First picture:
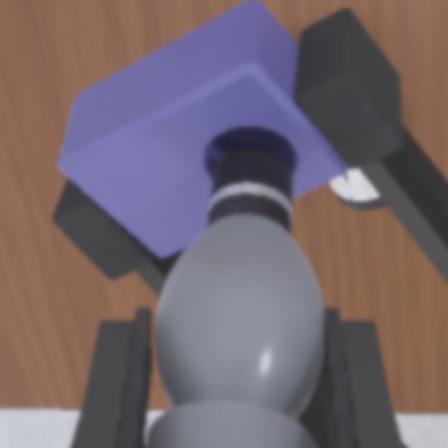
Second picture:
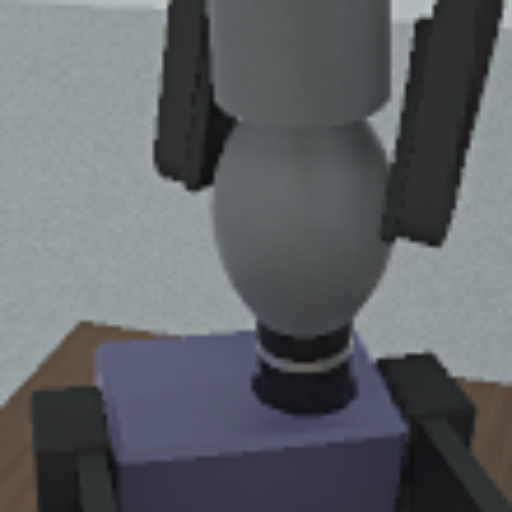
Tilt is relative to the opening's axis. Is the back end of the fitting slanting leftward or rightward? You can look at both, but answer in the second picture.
It slants leftward.
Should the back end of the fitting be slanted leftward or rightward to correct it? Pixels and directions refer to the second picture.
It should be slanted rightward.
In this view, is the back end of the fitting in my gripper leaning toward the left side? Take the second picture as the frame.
Yes
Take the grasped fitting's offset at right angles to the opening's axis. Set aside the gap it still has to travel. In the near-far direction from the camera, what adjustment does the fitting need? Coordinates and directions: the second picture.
Move it farther from the camera.
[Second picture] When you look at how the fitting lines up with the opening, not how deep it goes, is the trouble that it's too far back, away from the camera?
No
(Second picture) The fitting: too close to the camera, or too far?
Too close
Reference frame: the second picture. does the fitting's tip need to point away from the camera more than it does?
no
